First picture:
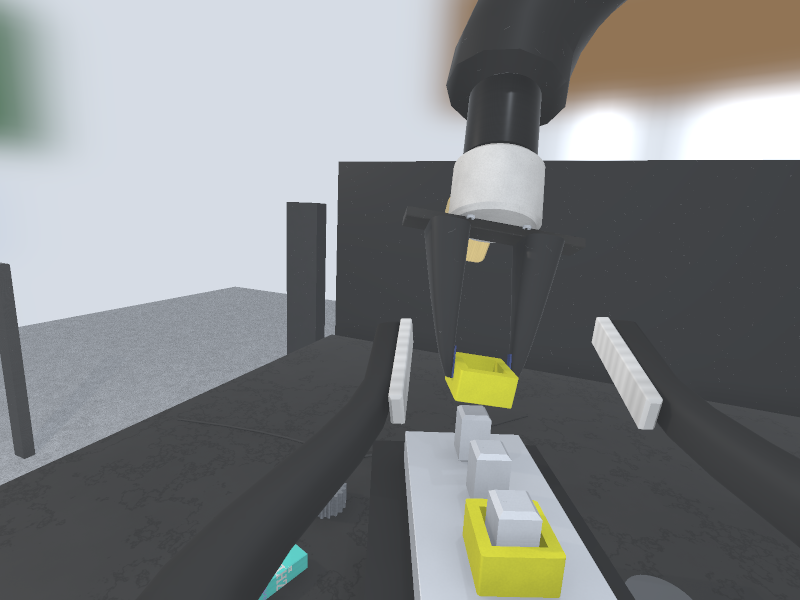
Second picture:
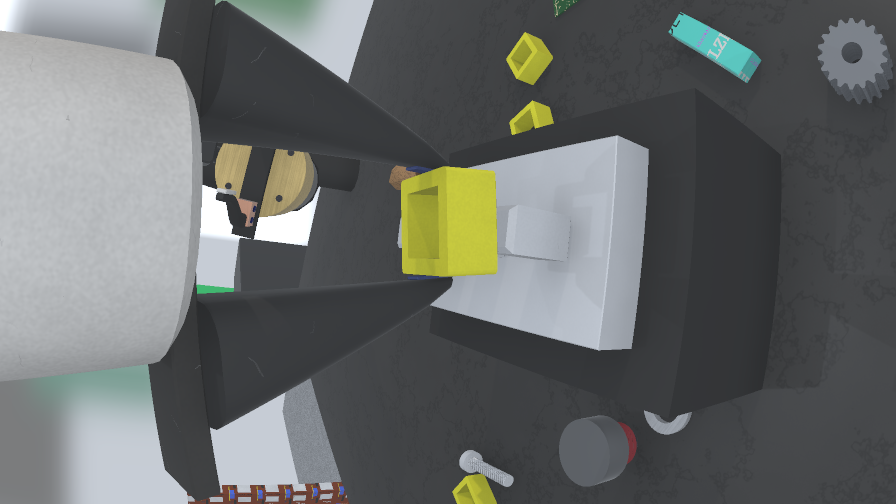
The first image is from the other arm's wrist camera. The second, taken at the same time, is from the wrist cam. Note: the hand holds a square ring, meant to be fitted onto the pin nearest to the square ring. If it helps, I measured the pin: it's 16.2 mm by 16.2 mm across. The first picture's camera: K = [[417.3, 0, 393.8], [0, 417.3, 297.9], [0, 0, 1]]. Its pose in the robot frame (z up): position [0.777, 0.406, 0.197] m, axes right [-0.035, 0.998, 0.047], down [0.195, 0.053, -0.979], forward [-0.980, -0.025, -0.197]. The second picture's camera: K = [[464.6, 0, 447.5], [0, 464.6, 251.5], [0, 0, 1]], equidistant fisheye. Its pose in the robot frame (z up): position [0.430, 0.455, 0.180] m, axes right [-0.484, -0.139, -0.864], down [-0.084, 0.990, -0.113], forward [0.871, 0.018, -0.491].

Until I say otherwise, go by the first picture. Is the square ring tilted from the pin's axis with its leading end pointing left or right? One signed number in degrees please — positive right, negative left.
-7

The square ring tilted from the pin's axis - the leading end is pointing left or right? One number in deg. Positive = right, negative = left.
-7

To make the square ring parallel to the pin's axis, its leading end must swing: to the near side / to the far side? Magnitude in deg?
far side, 2°

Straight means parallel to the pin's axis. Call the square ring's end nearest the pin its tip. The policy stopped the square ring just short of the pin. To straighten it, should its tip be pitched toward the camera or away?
Its tip should be pitched away from the camera.
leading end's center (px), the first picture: [476, 392]
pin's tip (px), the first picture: [474, 410]
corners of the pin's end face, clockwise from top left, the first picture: [461, 404], [482, 405], [487, 415], [465, 414]
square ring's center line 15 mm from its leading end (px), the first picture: [481, 367]
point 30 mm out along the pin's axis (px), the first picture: [478, 359]
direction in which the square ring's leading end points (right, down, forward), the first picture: [-0.17, 0.97, 0.19]
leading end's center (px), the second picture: [469, 224]
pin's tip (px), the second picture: [496, 228]
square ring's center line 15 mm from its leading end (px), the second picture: [428, 224]
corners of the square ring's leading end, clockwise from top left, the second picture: [444, 183], [496, 170], [498, 274], [446, 271]
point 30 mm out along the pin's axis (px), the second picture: [415, 215]
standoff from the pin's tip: 11 mm
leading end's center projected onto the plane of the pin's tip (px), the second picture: [495, 229]
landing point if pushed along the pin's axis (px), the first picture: [474, 410]

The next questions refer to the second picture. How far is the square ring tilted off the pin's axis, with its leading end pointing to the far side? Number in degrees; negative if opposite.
1
